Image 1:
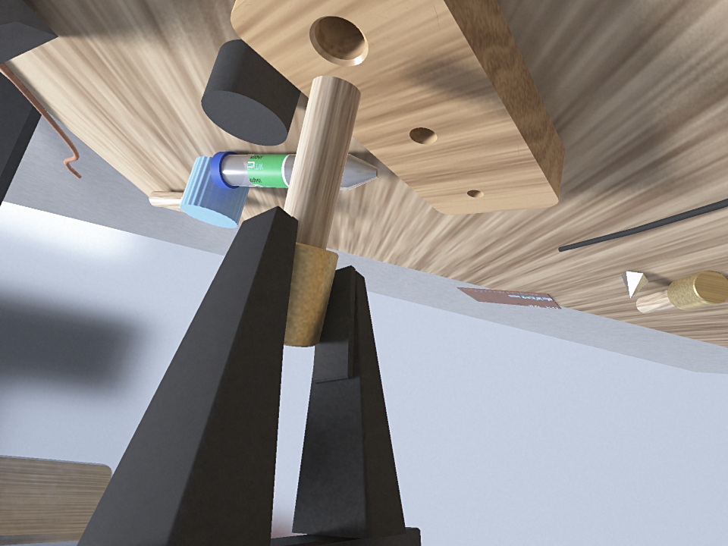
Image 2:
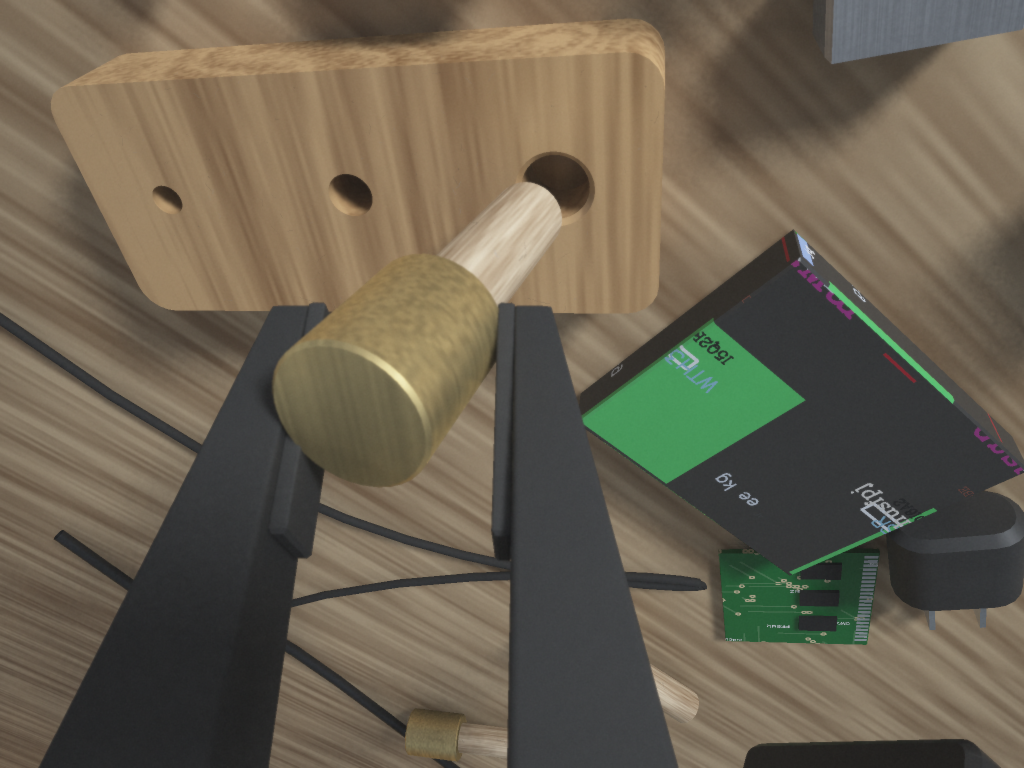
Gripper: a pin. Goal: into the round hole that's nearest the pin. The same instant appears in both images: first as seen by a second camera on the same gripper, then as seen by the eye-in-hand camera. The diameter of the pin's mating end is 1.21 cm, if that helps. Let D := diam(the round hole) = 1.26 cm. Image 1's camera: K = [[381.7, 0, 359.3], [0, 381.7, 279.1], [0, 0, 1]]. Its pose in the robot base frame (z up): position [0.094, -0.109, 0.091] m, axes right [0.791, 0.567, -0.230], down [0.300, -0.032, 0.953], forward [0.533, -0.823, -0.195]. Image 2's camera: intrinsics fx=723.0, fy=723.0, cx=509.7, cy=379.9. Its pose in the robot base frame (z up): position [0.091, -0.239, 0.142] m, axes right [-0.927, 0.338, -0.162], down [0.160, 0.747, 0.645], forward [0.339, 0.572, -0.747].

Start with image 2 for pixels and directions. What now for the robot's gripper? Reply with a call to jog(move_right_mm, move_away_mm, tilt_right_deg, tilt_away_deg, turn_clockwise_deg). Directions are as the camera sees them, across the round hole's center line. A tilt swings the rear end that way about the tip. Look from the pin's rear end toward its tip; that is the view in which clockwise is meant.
jog(3.3, -0.8, 11, 4, 0)
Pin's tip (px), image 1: (336, 89)
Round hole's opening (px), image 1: (338, 42)
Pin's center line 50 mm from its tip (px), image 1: (291, 289)
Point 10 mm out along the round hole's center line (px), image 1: (328, 78)
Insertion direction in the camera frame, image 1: [0.23, -0.95, 0.19]
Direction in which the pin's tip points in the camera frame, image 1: [0.22, -0.97, -0.01]
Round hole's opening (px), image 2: (554, 190)
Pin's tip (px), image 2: (528, 216)
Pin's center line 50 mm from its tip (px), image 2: (398, 363)
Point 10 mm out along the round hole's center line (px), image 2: (548, 216)
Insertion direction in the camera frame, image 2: [0.16, -0.64, 0.75]
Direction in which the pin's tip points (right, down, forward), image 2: [0.33, -0.53, 0.79]
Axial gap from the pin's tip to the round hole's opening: 10.6 mm
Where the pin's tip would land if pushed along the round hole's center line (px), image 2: (536, 189)
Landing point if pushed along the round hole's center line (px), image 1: (347, 53)
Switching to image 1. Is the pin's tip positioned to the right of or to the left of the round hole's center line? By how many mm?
Right, 2.6 mm
